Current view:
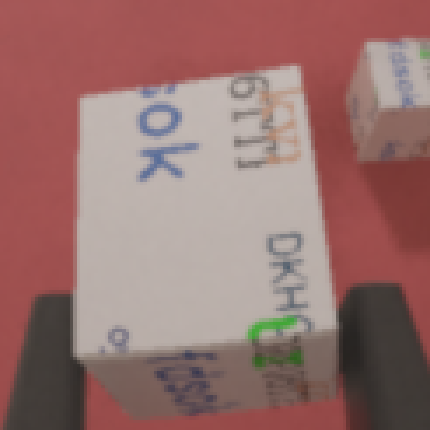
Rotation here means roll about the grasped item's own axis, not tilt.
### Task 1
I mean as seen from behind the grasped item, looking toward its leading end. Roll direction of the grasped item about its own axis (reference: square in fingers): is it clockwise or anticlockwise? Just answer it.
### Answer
anticlockwise
